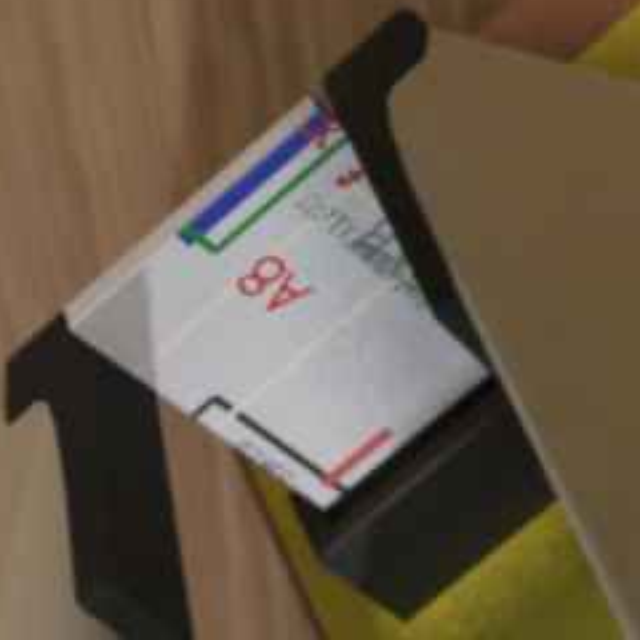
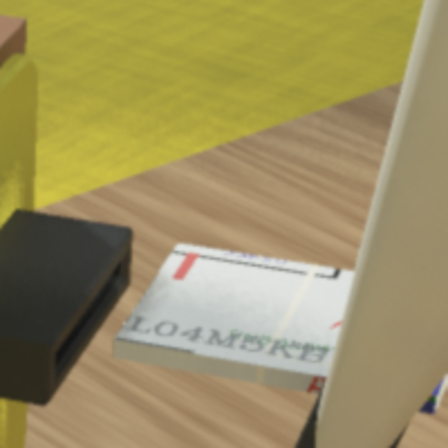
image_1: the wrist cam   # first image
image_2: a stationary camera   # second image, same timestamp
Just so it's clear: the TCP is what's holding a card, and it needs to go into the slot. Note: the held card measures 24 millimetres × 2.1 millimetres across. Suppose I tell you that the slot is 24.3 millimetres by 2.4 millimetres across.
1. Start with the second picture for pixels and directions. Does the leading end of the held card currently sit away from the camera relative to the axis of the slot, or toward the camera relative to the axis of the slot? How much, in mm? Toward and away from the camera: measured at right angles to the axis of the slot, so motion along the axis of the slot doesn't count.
4.1 mm toward

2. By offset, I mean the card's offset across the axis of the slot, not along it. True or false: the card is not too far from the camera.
True

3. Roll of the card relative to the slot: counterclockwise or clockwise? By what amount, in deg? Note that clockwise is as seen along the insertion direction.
0.9 degrees clockwise

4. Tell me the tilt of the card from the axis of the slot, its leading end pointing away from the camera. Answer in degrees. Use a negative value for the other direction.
-0.5
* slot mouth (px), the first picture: (429, 419)
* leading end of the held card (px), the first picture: (432, 406)
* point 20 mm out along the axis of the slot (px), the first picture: (293, 309)
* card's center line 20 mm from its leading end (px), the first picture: (287, 290)
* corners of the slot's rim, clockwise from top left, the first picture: (315, 498), (532, 317), (547, 338), (326, 520)
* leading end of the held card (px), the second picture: (145, 298)
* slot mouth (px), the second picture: (92, 314)
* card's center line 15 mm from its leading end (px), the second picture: (288, 322)
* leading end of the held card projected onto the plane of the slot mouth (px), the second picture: (87, 288)
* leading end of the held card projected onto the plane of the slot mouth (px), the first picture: (473, 440)
